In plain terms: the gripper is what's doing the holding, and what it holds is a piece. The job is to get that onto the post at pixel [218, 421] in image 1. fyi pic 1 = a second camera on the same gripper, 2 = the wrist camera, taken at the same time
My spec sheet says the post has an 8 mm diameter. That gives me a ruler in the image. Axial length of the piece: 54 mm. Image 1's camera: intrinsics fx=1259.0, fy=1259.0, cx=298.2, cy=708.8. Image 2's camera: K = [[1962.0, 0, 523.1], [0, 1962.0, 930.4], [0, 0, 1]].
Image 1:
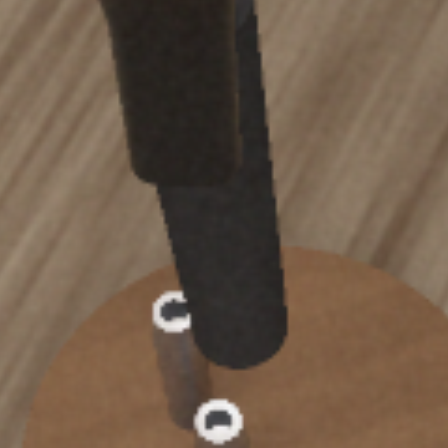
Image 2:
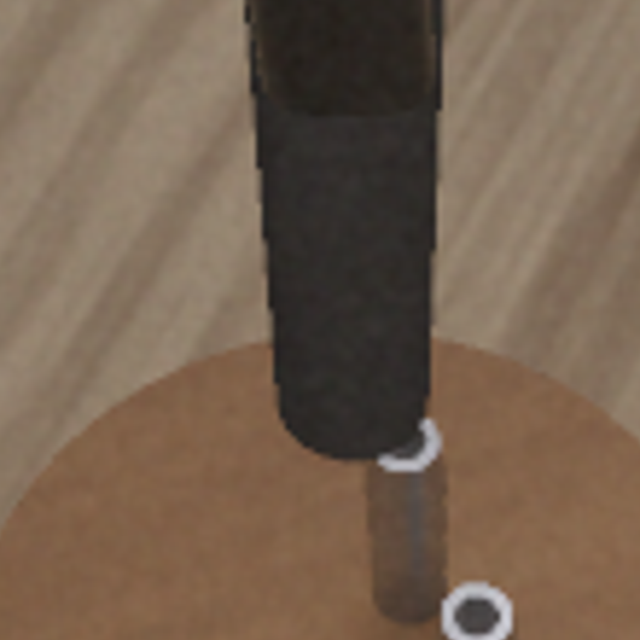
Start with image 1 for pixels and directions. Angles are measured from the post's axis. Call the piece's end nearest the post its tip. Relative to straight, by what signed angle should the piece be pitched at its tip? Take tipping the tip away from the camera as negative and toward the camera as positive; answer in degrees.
+2°

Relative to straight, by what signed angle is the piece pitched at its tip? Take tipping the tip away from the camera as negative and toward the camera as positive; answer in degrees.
-2°

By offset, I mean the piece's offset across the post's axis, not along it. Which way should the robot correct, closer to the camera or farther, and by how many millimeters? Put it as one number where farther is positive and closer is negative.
-4.9 mm

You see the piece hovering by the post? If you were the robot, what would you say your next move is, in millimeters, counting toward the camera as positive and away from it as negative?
+4.9 mm

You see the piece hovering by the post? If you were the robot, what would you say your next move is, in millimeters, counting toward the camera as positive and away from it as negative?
+4.9 mm

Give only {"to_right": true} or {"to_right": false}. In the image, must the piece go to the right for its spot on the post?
{"to_right": false}

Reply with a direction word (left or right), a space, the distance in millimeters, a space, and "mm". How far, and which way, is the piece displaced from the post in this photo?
right 4.4 mm

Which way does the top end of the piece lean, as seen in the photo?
Left
